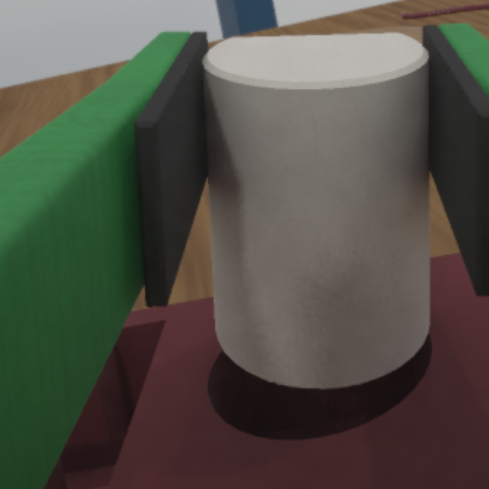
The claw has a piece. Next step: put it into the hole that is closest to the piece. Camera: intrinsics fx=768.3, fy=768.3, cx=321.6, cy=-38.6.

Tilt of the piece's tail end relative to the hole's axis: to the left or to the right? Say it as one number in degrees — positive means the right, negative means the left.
8
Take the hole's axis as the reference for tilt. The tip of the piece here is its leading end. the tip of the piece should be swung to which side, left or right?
right
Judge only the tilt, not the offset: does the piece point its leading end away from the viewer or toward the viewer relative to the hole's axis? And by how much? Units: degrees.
4° away
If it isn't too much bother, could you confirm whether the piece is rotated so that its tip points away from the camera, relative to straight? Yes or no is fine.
Yes
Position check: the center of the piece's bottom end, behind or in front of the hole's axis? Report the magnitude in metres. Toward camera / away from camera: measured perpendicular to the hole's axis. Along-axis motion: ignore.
0.004 m behind
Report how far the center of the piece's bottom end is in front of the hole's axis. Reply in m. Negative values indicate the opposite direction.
-0.004
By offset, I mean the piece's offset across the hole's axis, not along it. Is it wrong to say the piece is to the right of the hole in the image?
No
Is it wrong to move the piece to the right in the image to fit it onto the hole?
Yes
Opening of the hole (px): (319, 357)
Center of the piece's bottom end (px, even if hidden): (322, 318)
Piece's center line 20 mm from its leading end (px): (319, 195)
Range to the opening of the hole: 12.9 cm
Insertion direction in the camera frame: [0.18, 0.98, 0.09]
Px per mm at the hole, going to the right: 6.8
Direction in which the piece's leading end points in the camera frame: [0.02, 0.99, 0.15]
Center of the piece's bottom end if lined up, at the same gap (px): (315, 334)
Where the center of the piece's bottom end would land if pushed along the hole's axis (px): (326, 341)
